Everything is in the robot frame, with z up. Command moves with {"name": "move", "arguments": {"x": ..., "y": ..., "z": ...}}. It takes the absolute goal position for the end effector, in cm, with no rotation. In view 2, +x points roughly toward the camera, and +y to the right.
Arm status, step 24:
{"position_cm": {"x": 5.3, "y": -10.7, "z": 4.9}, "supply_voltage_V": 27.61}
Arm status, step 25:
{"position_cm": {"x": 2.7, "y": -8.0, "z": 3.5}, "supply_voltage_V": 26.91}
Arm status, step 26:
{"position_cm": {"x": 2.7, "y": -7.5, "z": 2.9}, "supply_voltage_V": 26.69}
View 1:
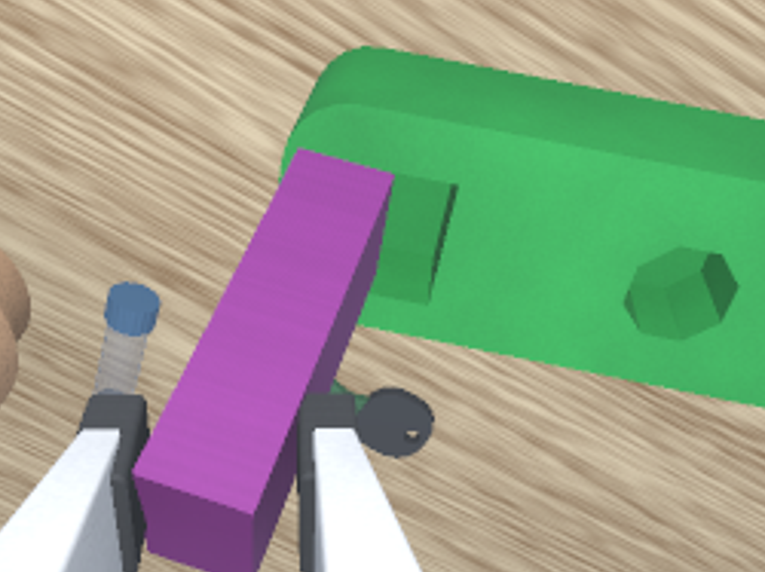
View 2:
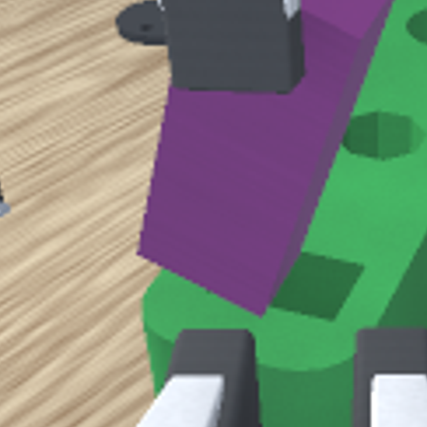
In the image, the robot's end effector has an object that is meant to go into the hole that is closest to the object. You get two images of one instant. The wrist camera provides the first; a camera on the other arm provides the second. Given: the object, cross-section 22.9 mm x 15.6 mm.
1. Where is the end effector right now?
{"x": 2.7, "y": -7.5, "z": 2.9}
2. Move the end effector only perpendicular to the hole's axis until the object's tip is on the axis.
{"name": "move", "arguments": {"x": 2.0, "y": -6.4, "z": 2.9}}
